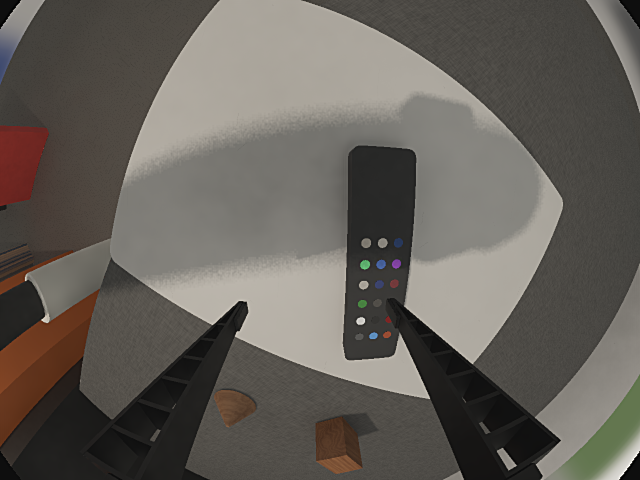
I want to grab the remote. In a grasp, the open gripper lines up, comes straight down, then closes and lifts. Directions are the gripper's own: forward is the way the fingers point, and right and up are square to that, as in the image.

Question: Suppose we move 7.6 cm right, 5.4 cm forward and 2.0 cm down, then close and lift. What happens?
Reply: A finger hits the remote on the way in.

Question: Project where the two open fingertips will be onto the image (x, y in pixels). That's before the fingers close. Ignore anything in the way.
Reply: [363, 292] and [447, 286]

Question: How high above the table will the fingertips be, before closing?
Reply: 0.9 cm
